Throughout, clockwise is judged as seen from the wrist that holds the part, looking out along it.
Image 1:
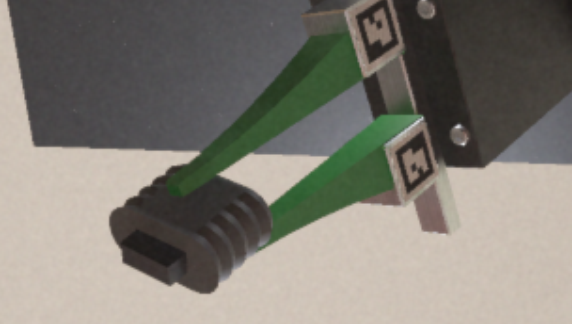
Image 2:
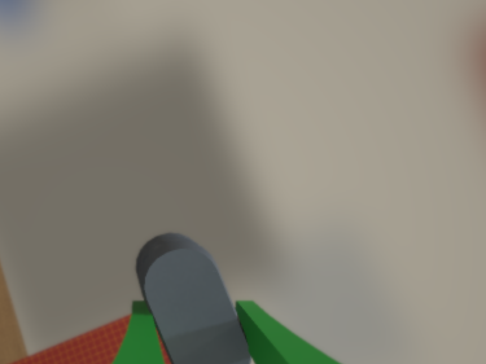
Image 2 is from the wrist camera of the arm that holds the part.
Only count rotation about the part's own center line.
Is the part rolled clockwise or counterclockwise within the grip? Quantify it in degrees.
Counterclockwise, 22.9°

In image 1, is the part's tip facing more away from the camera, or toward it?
Toward

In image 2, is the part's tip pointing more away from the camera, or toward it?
Away
